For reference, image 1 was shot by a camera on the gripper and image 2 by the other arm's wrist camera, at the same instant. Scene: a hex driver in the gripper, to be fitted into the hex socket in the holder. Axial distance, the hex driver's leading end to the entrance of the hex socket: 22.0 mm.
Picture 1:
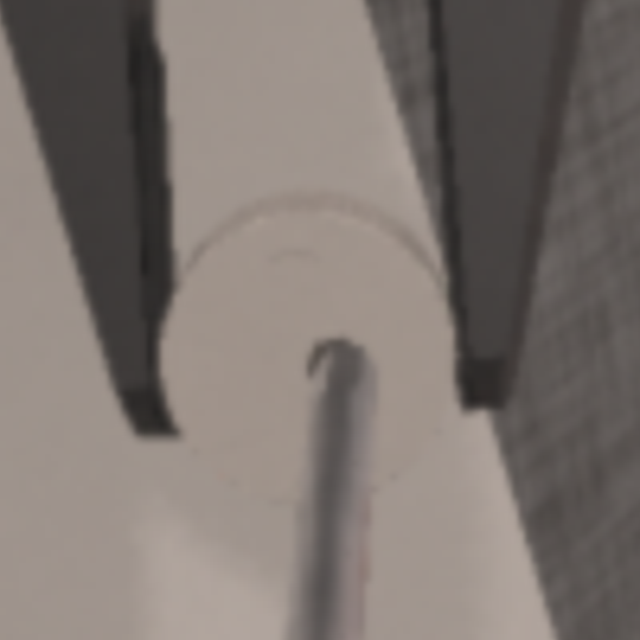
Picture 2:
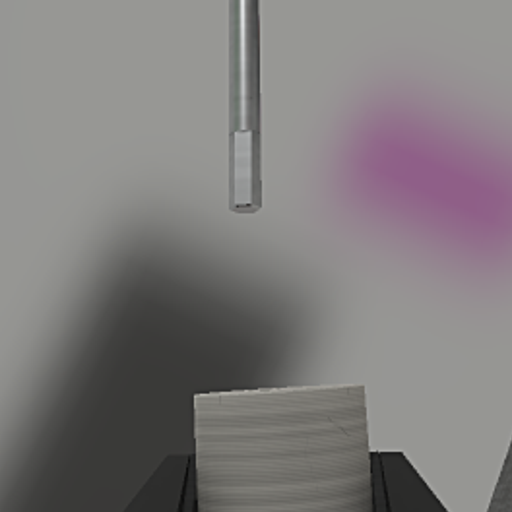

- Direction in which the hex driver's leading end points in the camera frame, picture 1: [0.00, -0.34, 0.94]
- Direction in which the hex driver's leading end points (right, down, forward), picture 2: [0.03, 0.92, -0.40]
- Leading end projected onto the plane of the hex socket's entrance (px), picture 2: (253,391)
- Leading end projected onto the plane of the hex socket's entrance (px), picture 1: (348,322)
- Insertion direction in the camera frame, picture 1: [-0.02, -0.21, 0.98]
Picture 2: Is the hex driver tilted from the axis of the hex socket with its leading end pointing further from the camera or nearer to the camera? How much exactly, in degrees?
Nearer, 8 degrees
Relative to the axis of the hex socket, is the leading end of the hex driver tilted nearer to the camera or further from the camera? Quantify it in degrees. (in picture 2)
Nearer, 8 degrees
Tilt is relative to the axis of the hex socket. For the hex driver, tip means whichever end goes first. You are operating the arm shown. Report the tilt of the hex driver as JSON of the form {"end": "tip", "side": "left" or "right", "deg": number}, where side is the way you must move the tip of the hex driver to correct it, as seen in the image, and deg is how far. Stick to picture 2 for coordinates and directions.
{"end": "tip", "side": "right", "deg": 2}
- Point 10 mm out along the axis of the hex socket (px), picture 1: (334,388)
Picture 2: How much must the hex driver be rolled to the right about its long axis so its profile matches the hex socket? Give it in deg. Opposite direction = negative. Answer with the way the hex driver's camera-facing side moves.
11
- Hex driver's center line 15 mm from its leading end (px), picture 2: (244,100)
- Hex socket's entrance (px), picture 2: (264,390)
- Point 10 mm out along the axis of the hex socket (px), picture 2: (260,307)
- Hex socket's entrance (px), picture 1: (335,366)
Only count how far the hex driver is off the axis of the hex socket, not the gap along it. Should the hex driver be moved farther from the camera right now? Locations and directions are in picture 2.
Yes
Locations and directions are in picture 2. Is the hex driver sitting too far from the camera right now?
No
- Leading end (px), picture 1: (346,370)
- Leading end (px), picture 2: (245,210)
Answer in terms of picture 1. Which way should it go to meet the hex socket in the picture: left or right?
Left
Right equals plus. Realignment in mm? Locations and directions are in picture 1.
-1 mm
